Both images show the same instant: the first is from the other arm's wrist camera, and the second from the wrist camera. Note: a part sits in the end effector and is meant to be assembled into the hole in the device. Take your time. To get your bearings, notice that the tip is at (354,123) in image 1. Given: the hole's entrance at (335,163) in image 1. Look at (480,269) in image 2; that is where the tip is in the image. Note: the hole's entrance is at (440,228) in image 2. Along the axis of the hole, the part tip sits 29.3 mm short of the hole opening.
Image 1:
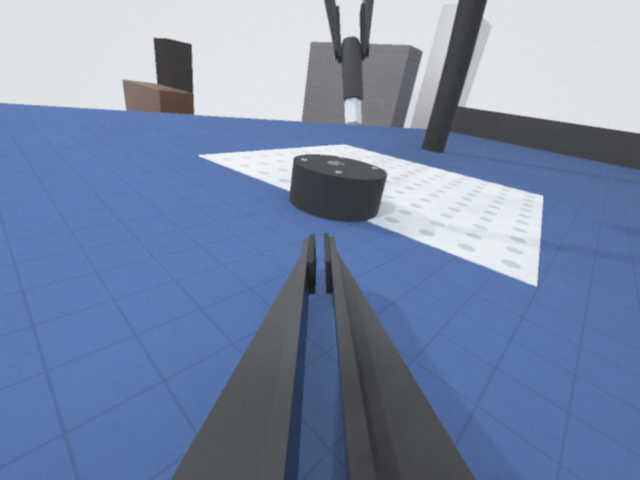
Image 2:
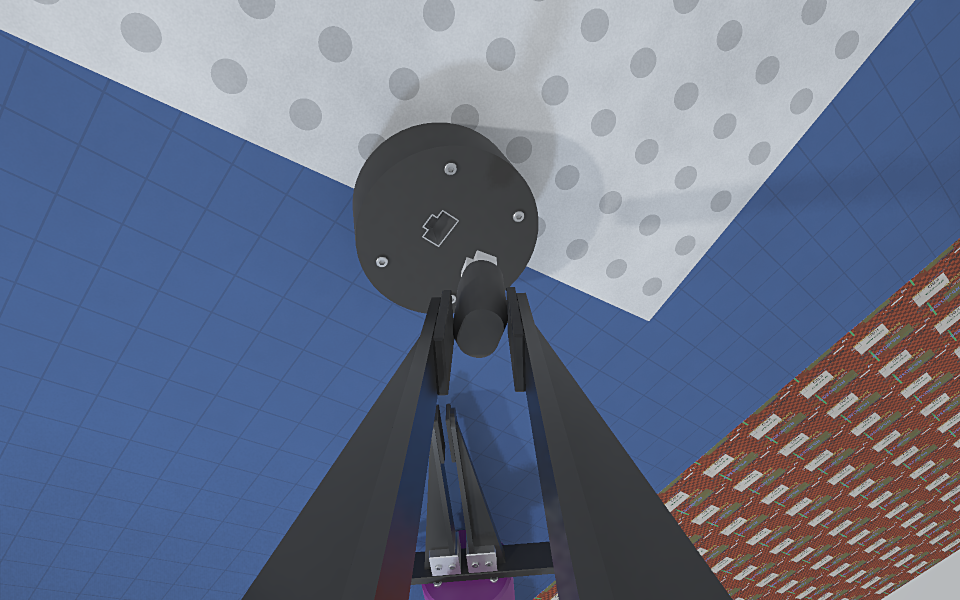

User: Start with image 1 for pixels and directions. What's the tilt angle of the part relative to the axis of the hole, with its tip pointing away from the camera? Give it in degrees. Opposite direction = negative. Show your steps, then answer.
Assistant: If it were straight, the part would be seen about 86° from end-on
It's seen about 99° from end-on
Its rear end leans 99 - 86 = 13° farther from the camera, so its tip points closer to the camera
Answer: -13

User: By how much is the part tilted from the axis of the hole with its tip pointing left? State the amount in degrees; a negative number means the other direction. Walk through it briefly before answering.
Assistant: Tip at (354,123)
50 mm back along its center line: (351,42)
If it were straight, that would be at (370,37)
The difference has a component of 18.2 px left
At about 1.57 px/mm, that's 18.2 / 1.57 = 11.6 mm
Its rear end leans asin(11.6 / 50) = 13° that way, so its tip points right
Answer: -13

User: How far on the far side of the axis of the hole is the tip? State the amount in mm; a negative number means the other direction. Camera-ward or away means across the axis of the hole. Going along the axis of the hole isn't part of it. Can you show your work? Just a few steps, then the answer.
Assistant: Image 1: tip at (354,123), hole at (335,163)
Image 2: tip at (480,269), hole at (440,228)
Let g be the gap along the axis, d the offset away from image 1's camera, and s the offset to the right in image 1
s ≈ 7.9 mm
In image 1 it looks 28.4 mm out along the axis: 0.98 g + 0.2 d = 28.4
In image 2 it looks 16.9 mm out along the axis: 0.46 g - 0.84 d + 0.28 s = 16.9
Solving: g = 29.3 mm, d = -1.5 mm
Answer: -1.5

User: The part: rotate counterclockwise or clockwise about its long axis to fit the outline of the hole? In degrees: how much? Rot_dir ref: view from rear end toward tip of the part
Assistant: Clockwise, 17°
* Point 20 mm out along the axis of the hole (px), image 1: (340,135)
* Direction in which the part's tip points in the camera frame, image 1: [0.07, 0.98, 0.20]
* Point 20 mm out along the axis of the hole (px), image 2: (450,254)
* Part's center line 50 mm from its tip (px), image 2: (480,331)
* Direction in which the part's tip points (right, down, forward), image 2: [0.00, -0.34, 0.94]
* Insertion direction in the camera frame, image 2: [-0.23, -0.54, 0.81]
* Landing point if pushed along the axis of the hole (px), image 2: (461,230)
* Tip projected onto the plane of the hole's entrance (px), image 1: (346,165)

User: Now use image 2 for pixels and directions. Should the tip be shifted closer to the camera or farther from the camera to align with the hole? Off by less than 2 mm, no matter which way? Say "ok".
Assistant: Closer

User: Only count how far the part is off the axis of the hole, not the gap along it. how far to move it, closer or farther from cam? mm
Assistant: closer, 4.1 mm

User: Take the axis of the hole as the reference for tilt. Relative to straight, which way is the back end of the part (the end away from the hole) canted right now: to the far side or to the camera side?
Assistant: Camera side

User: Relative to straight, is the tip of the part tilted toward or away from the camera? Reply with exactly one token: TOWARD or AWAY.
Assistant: AWAY
